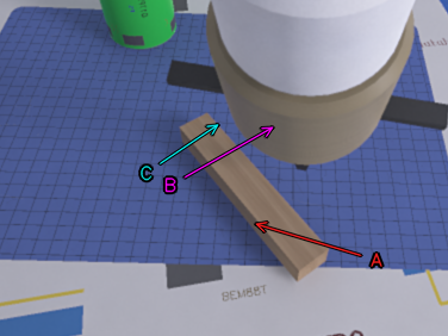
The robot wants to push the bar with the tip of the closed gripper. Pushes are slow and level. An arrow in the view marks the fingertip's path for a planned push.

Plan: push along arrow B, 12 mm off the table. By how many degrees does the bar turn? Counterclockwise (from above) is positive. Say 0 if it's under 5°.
-42

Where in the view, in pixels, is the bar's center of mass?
(248, 190)

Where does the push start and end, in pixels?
From (184, 177) to (272, 127)
